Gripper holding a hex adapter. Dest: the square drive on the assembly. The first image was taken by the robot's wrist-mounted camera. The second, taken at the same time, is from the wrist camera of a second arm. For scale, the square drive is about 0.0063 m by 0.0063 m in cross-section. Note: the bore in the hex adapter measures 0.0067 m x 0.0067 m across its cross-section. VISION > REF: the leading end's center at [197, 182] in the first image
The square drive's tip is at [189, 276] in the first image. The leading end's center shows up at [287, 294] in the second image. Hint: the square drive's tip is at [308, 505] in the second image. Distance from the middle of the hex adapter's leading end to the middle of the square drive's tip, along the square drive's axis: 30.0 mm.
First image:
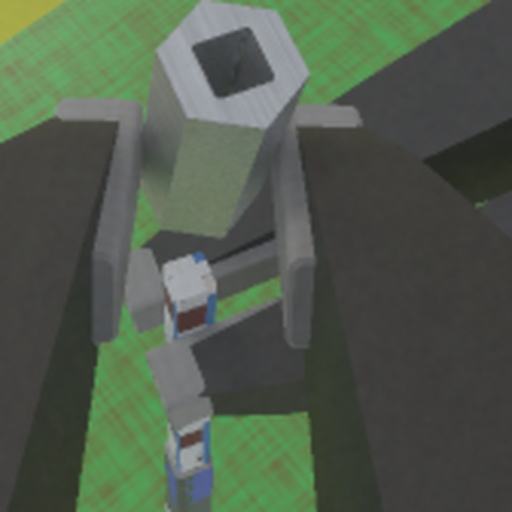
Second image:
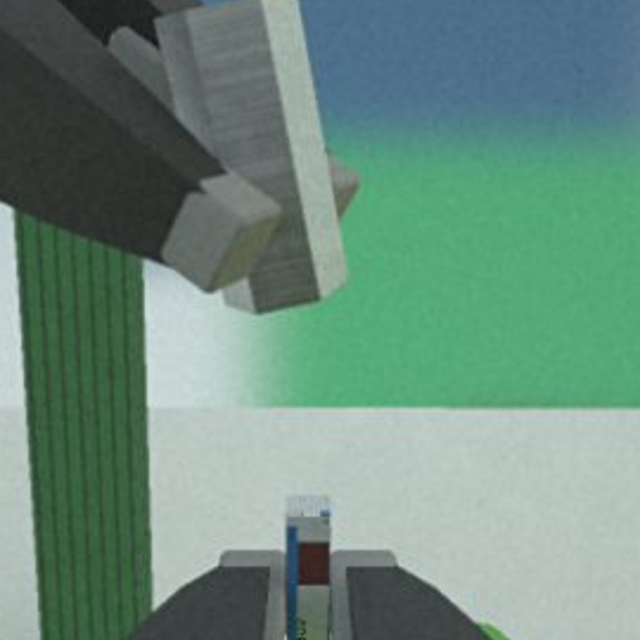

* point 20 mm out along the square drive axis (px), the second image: [308, 369]
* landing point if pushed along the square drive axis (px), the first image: [196, 291]

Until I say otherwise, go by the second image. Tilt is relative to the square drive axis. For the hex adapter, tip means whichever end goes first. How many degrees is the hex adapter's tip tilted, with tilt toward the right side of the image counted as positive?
11°

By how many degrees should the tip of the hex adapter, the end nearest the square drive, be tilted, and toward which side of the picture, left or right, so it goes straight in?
11° to the left
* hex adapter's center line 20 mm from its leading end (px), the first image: [217, 116]

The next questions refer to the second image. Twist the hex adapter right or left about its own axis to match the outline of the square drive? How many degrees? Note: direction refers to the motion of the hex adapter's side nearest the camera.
3 degrees left
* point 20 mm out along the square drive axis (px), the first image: [189, 206]
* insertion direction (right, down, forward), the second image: [0.00, 0.90, 0.43]

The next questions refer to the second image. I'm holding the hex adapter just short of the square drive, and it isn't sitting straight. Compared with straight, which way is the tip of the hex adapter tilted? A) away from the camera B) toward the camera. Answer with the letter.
A

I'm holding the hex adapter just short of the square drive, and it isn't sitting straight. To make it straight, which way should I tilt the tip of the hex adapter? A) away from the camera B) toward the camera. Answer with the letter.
B
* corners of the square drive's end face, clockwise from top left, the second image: [285, 495], [330, 495], [331, 516], [284, 516]
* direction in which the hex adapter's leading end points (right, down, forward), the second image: [0.20, 0.87, 0.45]
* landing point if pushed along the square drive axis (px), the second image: [289, 505]

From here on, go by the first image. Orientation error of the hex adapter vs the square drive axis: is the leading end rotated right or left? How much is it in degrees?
6 degrees left

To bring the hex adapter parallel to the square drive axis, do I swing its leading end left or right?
right
